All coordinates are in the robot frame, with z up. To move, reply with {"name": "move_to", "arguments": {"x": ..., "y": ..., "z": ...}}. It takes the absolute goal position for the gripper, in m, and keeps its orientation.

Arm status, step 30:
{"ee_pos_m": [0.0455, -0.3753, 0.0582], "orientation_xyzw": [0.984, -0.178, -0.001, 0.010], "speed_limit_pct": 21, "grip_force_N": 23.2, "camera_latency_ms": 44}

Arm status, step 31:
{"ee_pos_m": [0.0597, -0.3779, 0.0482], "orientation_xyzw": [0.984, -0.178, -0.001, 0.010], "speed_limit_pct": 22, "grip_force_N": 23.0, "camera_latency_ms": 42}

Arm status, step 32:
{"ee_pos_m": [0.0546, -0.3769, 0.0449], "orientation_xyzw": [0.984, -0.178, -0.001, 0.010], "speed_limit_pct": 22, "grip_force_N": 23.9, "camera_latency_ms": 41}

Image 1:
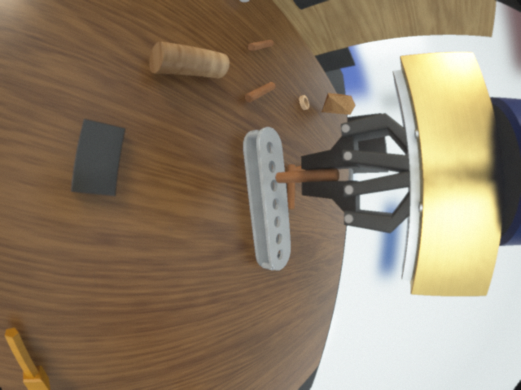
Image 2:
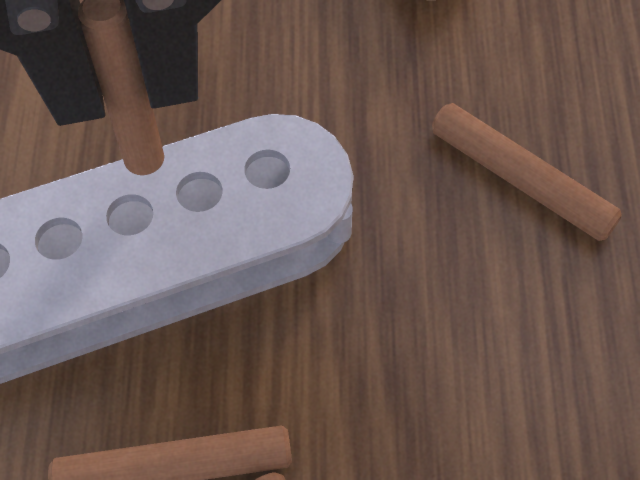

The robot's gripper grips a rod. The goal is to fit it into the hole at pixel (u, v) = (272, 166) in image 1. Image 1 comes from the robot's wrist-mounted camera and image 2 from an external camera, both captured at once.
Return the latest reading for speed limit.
22%

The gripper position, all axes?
[0.0546, -0.3769, 0.0449]

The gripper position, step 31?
[0.0597, -0.3779, 0.0482]
